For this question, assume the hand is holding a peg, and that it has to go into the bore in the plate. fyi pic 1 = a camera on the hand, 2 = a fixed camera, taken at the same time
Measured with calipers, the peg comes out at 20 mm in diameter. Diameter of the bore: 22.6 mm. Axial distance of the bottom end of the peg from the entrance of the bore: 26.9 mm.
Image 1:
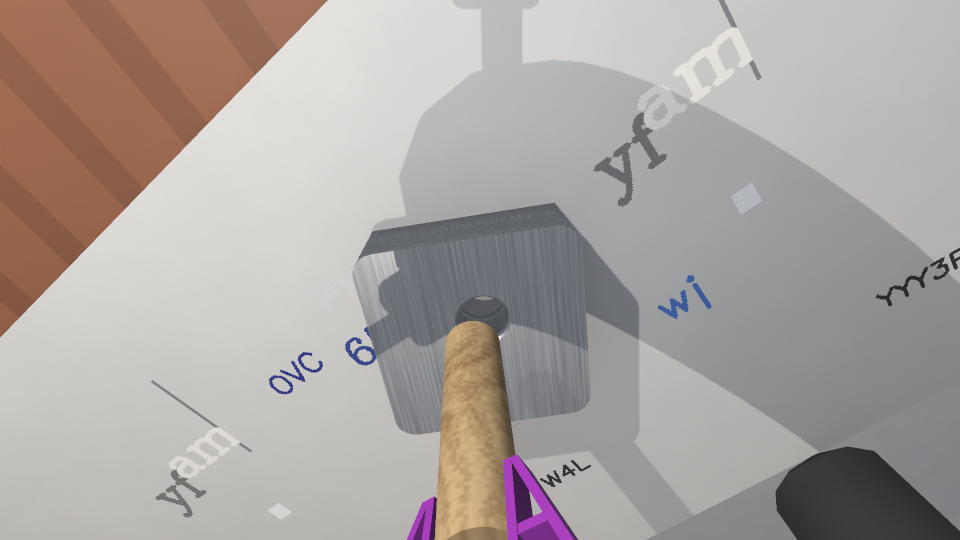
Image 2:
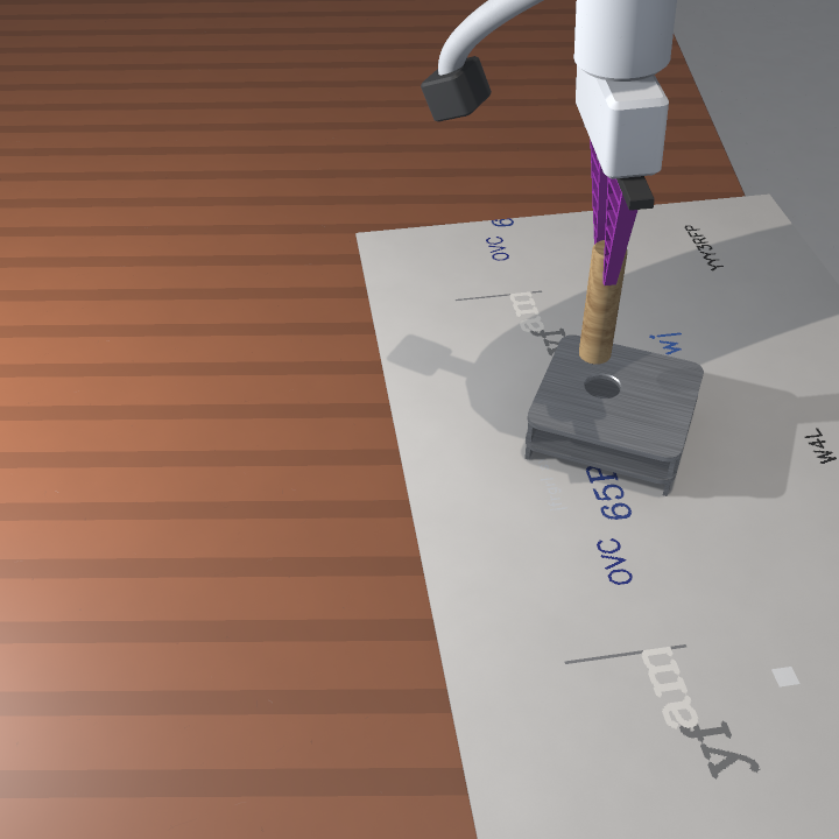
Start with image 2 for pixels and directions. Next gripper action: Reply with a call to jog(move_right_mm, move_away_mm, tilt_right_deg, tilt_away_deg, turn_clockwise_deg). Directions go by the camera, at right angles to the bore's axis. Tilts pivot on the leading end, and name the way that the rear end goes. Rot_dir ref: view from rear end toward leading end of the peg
jog(8.0, 3.0, 0, 0, 0)
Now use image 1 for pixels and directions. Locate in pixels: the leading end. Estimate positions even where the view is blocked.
(472, 342)
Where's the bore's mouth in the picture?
(483, 320)
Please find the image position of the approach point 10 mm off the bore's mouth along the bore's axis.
(484, 333)
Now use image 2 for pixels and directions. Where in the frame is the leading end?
(594, 355)
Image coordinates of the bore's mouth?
(602, 385)
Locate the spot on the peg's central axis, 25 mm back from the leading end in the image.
(599, 323)
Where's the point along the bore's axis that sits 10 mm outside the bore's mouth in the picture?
(604, 374)
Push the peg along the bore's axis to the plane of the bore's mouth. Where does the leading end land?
(590, 387)
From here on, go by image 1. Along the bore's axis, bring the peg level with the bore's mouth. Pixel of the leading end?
(471, 307)
